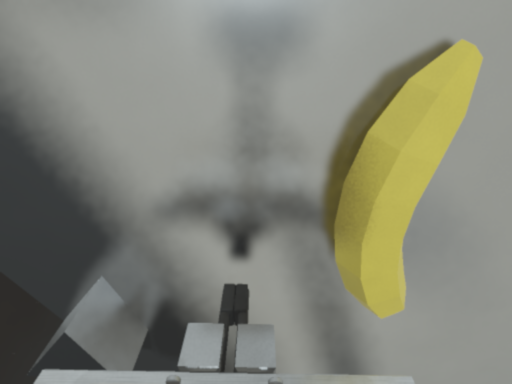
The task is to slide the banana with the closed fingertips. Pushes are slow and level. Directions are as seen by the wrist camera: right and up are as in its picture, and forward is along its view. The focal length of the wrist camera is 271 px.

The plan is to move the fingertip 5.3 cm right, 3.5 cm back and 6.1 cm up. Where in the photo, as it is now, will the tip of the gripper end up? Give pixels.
[368, 166]

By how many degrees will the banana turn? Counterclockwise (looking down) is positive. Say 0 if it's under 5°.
-12

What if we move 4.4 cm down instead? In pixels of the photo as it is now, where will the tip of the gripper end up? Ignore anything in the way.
[236, 376]
